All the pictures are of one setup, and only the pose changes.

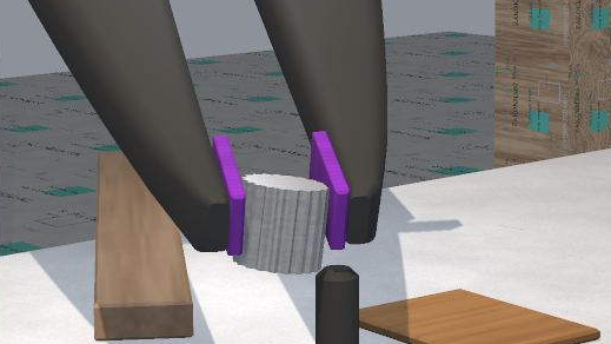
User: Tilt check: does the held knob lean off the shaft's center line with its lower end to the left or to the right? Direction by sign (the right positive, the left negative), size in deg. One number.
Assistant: -7
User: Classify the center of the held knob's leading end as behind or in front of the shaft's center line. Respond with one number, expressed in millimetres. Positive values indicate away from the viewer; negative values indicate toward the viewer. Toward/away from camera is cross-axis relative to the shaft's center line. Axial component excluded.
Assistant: -2
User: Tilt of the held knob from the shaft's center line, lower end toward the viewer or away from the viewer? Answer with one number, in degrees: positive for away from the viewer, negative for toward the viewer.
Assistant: -2

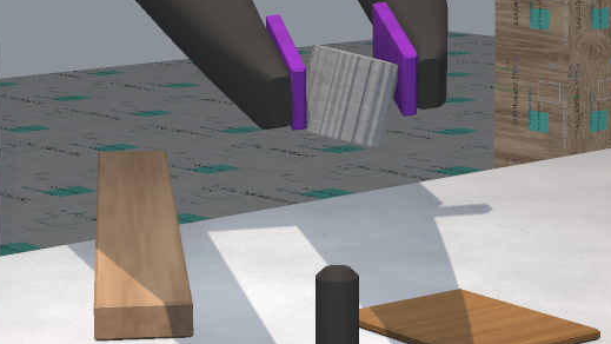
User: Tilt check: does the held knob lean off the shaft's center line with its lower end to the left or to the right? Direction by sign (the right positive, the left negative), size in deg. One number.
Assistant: -14
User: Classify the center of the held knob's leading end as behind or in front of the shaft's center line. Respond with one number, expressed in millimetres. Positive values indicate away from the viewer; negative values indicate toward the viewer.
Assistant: -1
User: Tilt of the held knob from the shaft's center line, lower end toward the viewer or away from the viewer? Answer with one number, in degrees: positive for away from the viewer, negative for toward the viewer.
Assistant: -6

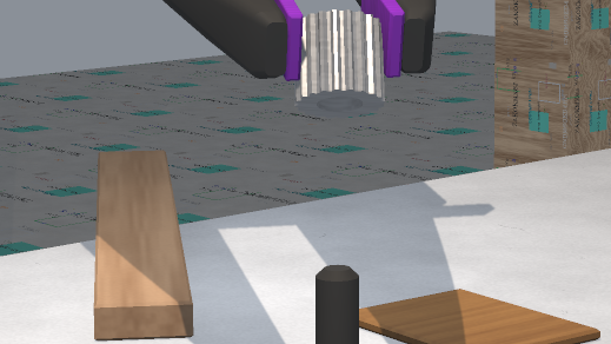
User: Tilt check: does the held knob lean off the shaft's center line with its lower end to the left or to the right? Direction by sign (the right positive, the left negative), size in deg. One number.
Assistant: 1
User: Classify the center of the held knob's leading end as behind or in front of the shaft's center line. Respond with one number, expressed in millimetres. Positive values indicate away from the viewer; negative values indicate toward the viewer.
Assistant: -3
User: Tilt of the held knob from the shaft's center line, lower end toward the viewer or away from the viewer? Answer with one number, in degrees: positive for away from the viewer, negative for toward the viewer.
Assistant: -27

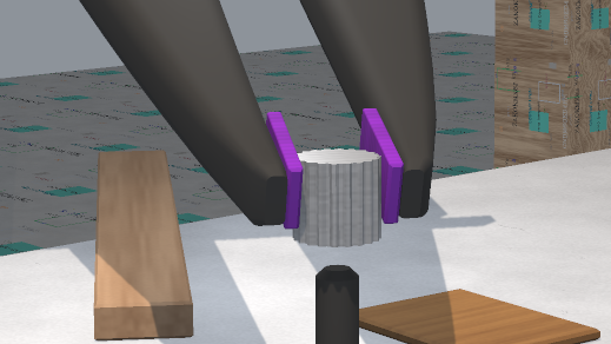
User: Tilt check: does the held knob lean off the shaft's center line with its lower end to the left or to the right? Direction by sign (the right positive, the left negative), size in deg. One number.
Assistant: 0
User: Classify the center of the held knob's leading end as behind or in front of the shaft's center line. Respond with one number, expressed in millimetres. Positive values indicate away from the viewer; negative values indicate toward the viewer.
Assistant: 0
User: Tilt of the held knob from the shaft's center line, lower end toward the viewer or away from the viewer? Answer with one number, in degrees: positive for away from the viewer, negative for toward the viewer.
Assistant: 0

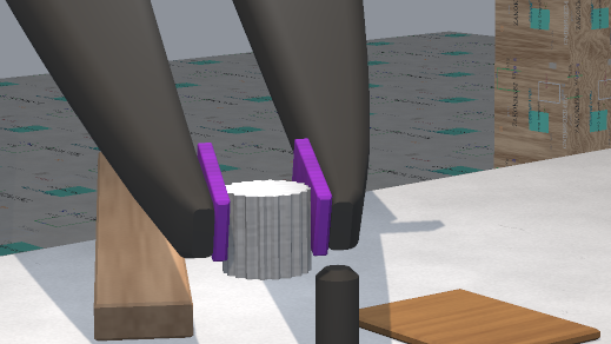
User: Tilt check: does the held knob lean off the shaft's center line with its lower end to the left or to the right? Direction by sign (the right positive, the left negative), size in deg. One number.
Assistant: 0
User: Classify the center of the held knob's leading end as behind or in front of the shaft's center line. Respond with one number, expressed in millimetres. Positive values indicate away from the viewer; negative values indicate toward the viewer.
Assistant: -2
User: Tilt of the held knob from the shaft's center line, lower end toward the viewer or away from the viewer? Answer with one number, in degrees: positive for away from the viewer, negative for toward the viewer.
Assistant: 0

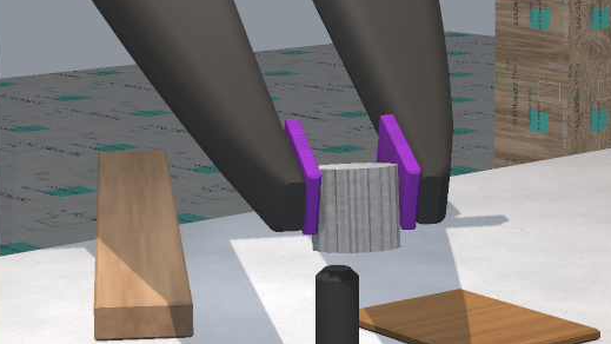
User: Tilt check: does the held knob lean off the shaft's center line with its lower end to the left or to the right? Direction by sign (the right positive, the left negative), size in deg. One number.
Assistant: 2
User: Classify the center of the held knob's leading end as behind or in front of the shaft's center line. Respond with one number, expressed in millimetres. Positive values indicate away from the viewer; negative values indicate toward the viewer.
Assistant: 1
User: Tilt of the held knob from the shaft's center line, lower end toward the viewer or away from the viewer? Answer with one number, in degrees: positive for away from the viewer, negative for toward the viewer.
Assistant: -6

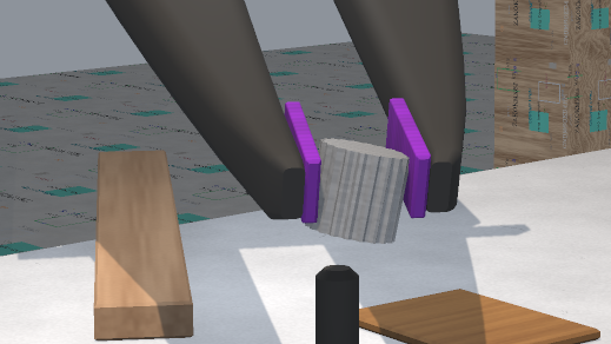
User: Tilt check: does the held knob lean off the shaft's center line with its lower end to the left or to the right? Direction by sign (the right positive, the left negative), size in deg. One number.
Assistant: -11
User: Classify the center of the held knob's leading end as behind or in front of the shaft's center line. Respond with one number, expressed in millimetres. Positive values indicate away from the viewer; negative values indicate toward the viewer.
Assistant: -12
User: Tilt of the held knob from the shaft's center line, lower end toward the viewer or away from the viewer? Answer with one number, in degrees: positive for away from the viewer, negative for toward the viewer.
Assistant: -3

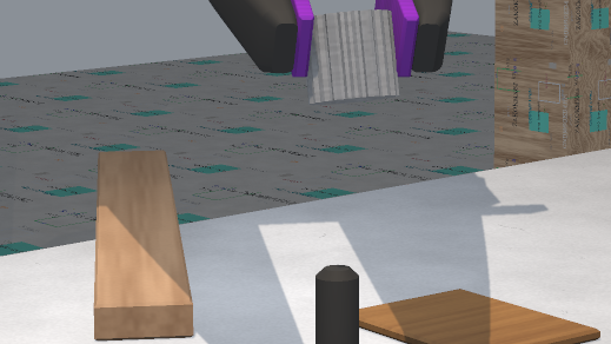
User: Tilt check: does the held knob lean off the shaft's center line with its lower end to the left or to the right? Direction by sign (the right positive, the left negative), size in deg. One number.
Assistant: 5
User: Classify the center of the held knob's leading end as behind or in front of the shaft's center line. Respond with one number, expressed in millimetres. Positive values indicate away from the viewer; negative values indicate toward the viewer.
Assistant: -7
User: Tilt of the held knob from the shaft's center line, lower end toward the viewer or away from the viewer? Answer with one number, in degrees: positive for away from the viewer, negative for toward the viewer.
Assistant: -11
